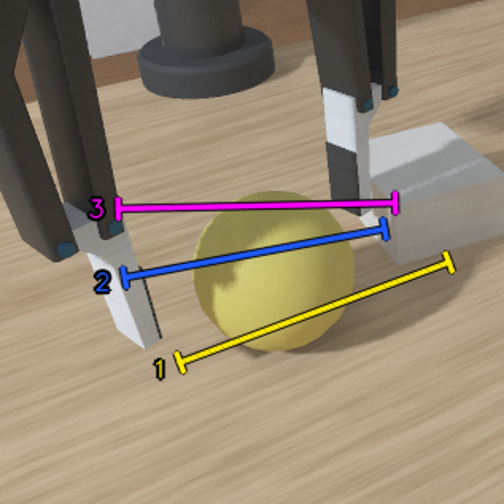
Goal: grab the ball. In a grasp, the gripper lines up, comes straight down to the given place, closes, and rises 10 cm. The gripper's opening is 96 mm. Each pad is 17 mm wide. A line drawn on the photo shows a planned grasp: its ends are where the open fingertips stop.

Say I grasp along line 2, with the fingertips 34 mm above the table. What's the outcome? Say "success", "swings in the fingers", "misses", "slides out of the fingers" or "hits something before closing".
success
